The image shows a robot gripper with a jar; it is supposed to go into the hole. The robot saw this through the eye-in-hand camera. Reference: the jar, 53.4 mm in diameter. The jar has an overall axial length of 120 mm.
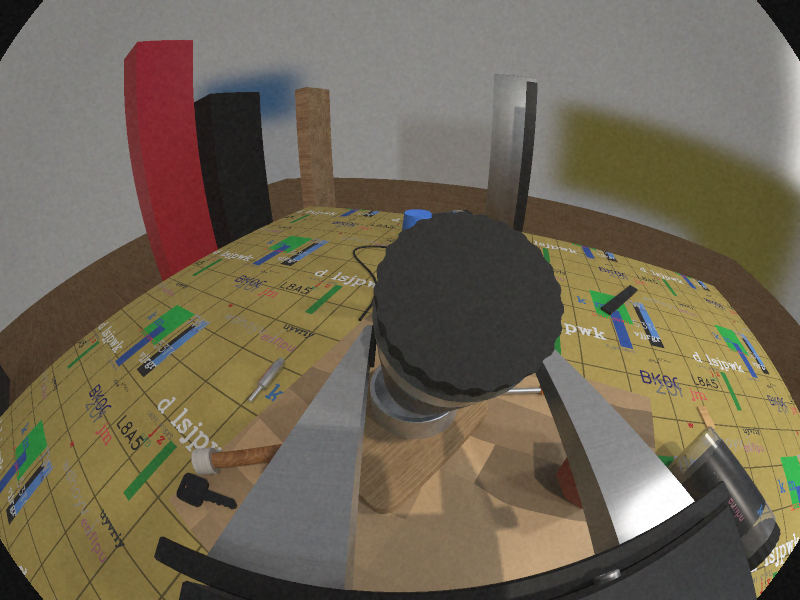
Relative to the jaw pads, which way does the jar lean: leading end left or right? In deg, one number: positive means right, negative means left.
-1
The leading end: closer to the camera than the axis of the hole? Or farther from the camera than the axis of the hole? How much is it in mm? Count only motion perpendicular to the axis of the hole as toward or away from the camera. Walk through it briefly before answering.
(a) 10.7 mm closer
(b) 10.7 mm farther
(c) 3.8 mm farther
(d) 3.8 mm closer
Leading end at [425, 374], hole at [415, 384]
Gap along the axis ≈ 14.4 mm
Pushed straight in, it lands at [424, 389]
Its miss has a component of 4.2 px closer to the camera
Scale that way ≈ 1.12 px/mm
Offset = 4.2 / 1.12 = 3.8 mm
Answer: d
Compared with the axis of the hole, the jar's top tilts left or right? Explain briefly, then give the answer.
Leading end at [425, 374]
50 mm back along its center line: [437, 356]
If it were straight, that would be at [431, 310]
The difference has a component of 7.7 px right
At about 2.0 px/mm, that's 7.7 / 2.0 = 3.8 mm
Its top leans asin(3.8 / 50) = 4° that way, so its leading end points left
Answer: right
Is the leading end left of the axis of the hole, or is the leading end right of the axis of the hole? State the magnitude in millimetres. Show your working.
Leading end at [425, 374], hole at [415, 384]
Gap along the axis ≈ 14.4 mm
Pushed straight in, it lands at [424, 389]
Its miss has a component of 9.1 px right
Scale that way ≈ 1.48 px/mm
Offset = 9.1 / 1.48 = 6.1 mm
Answer: 6.1 mm right
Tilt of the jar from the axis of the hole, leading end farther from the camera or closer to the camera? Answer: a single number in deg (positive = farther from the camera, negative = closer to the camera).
+32
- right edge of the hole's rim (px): [456, 386]
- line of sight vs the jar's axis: 12°
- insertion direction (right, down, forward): [0.00, 0.84, 0.54]
